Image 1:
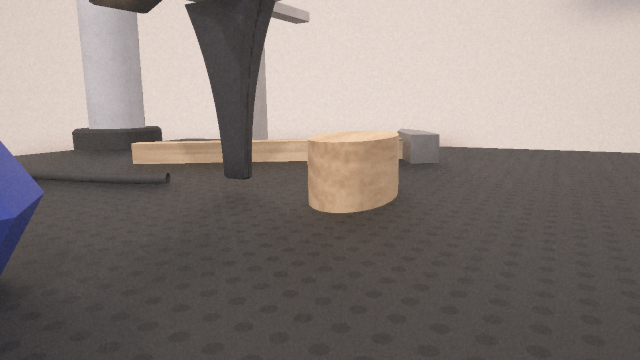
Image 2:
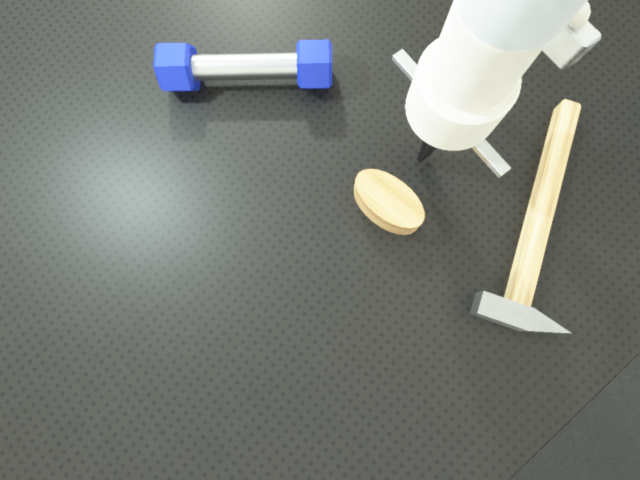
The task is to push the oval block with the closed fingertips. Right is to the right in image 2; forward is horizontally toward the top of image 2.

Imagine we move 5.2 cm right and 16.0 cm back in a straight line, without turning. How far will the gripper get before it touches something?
About 13.1 cm
